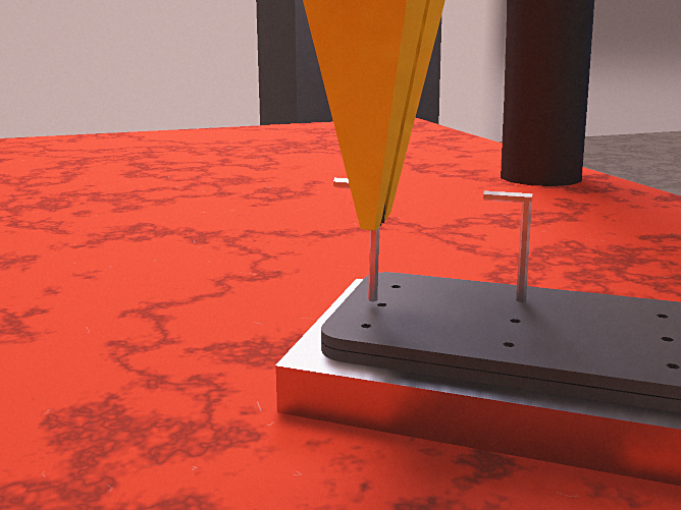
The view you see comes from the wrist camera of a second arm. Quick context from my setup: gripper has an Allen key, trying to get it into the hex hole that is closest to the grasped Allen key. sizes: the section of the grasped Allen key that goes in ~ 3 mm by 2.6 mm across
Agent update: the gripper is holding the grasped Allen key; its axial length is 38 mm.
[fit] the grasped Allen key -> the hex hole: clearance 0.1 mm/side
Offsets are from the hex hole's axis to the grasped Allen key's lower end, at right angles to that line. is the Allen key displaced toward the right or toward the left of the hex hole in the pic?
toward the left
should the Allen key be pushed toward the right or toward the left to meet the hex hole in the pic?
toward the right
